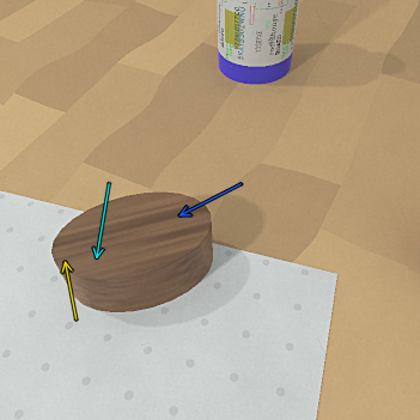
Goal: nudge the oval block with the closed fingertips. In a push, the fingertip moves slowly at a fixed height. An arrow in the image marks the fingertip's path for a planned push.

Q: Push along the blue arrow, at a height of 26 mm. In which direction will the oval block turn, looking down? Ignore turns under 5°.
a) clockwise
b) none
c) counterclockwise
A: b
